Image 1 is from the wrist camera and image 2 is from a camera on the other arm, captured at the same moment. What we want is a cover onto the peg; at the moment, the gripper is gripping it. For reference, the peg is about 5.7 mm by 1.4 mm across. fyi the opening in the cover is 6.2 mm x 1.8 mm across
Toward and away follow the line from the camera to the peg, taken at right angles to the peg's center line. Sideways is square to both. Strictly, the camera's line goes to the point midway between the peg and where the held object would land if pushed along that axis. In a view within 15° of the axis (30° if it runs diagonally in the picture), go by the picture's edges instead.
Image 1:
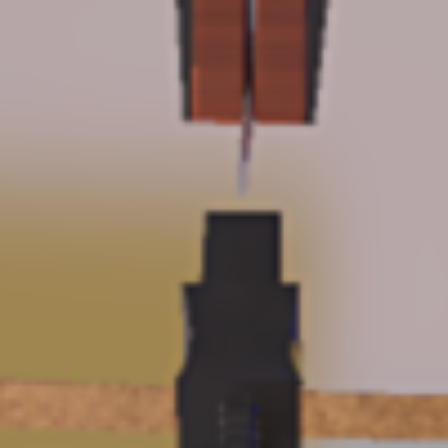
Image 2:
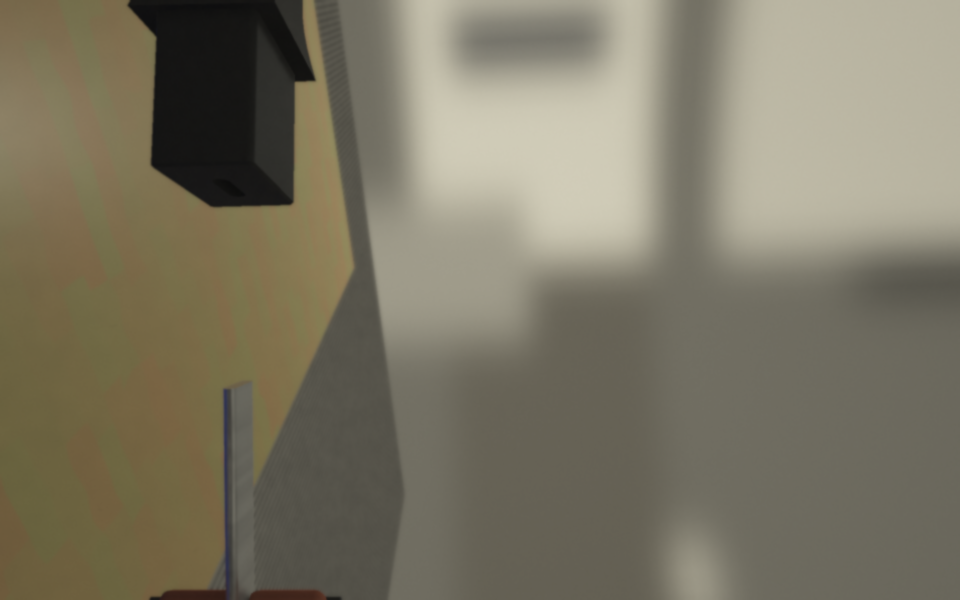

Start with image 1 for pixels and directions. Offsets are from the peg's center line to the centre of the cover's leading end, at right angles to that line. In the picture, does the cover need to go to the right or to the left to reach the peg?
It needs to go to the left.
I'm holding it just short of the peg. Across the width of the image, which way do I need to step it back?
To the left.
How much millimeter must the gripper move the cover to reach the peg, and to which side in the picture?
1.1 mm to the left
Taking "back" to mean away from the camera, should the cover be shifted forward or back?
forward
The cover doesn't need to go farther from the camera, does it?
No, it doesn't.
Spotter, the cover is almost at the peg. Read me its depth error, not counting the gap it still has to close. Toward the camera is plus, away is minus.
-0.6 mm
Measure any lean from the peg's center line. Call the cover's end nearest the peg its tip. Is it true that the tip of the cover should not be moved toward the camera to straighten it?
Yes
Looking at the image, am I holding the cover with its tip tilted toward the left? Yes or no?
Yes
